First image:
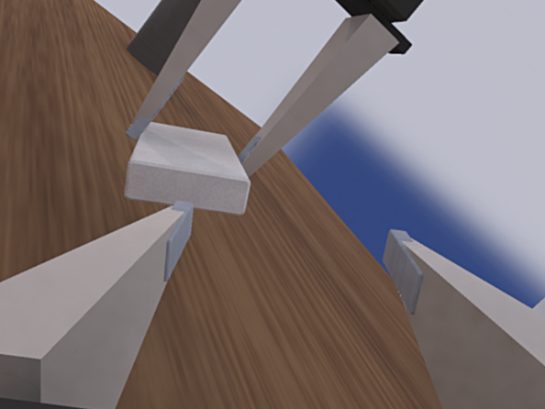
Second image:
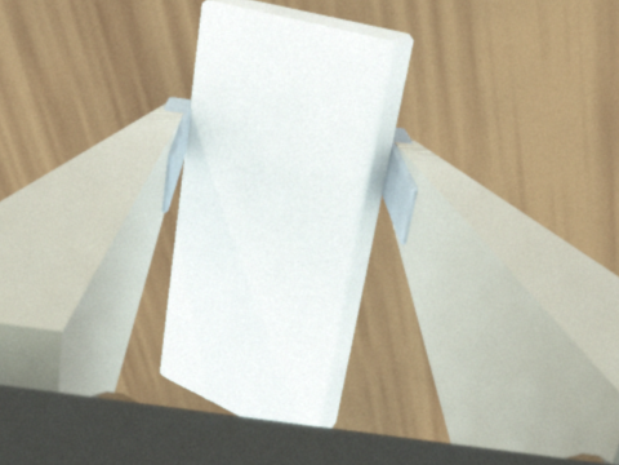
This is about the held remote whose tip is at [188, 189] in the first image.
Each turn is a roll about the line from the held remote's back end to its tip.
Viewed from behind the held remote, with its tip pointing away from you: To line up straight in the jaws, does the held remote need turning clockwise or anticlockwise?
anticlockwise
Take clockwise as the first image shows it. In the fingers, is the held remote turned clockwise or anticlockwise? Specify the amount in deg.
anticlockwise, 28.2 degrees
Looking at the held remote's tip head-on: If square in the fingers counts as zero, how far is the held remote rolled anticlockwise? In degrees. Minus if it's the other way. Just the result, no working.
28.2
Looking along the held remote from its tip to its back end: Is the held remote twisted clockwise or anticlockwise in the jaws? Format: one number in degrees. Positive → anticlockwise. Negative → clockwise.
28.2
